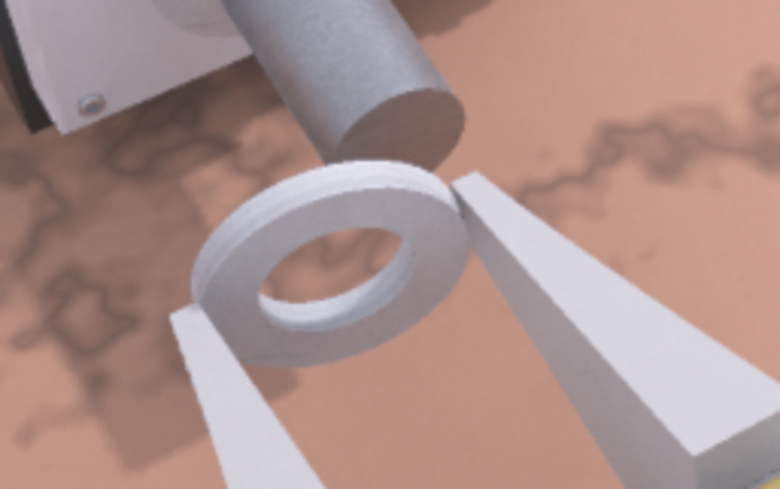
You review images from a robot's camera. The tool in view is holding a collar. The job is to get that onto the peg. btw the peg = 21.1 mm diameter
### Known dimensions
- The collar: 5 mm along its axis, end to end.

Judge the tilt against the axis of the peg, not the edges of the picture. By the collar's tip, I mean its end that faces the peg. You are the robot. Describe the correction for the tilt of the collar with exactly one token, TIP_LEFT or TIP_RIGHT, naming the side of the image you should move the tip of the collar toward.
TIP_LEFT
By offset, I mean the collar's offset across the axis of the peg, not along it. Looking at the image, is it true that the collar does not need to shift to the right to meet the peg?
No
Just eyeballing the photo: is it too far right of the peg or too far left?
It's too far left.
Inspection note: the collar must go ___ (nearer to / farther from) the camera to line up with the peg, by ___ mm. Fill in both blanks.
Farther from, 4.2 mm
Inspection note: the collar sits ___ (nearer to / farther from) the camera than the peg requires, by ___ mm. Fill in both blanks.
Nearer to, 4.2 mm
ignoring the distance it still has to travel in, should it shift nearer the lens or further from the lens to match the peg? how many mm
further from the lens, 4.2 mm
